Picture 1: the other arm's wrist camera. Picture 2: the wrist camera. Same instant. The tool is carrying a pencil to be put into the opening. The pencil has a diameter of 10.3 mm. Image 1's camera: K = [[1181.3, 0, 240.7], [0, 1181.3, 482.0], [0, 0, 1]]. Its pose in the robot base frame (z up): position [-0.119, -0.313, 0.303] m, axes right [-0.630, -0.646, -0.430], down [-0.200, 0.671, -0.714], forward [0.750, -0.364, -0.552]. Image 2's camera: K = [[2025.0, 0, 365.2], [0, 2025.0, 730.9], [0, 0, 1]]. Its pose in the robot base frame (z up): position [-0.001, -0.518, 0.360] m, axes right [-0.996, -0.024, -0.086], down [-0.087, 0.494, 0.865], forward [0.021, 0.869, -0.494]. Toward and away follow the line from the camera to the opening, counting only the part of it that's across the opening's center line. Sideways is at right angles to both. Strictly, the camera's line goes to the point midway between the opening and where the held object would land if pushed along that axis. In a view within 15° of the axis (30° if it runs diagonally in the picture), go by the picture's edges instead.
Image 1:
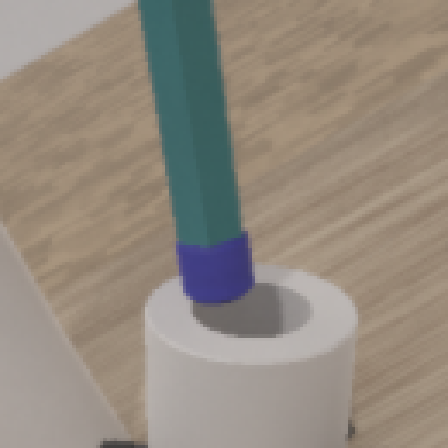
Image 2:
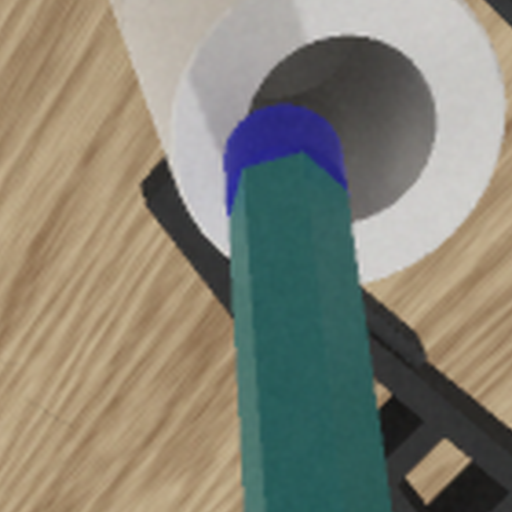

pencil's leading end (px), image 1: (219, 292)
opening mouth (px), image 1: (251, 308)
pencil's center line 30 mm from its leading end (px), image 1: (187, 76)
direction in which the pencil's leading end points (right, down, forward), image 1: [0.13, 0.84, 0.53]
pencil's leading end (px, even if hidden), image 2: (282, 154)
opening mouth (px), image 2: (341, 132)
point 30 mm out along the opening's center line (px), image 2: (426, 291)
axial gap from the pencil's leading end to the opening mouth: 0.8 mm
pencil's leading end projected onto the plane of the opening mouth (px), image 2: (280, 150)
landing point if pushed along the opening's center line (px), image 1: (219, 297)

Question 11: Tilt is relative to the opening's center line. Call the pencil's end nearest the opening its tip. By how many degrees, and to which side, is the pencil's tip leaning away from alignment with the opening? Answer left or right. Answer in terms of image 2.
9.5 degrees, right

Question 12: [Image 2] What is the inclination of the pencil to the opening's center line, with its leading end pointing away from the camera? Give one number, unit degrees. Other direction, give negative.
-0.3

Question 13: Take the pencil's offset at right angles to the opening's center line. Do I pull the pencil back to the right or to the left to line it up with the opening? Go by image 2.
right
